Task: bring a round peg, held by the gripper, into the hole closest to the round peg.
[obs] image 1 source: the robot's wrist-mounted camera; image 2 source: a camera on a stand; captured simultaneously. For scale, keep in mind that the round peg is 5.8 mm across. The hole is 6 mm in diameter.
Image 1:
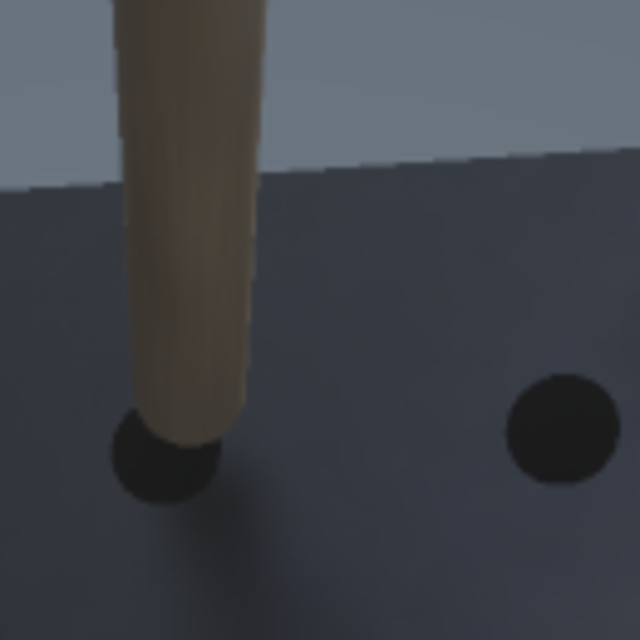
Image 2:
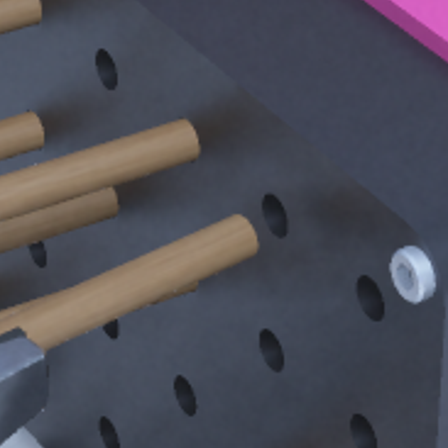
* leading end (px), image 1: (189, 389)
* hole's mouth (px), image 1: (165, 450)
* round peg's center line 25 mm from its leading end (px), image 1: (189, 75)
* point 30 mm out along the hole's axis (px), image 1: (74, 86)
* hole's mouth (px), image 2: (275, 215)
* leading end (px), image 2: (243, 235)
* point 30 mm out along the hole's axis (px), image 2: (69, 283)
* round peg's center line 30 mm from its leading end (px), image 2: (49, 322)
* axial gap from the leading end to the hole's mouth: 6 mm
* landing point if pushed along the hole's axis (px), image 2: (283, 222)
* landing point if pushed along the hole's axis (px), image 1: (201, 446)
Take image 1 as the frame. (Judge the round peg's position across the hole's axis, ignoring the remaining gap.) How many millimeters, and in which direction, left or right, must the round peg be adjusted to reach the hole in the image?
2 mm, left
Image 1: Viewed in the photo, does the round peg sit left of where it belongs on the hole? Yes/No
No
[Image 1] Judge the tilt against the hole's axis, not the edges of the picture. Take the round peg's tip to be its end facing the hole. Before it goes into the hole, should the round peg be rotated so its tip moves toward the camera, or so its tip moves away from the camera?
It should be rotated so its tip moves toward the camera.
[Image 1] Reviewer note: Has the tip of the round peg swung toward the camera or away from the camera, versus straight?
The tip has swung 3° away from the camera.
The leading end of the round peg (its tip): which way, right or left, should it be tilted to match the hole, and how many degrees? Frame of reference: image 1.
Right, 6°
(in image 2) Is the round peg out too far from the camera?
No
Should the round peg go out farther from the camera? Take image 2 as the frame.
Yes
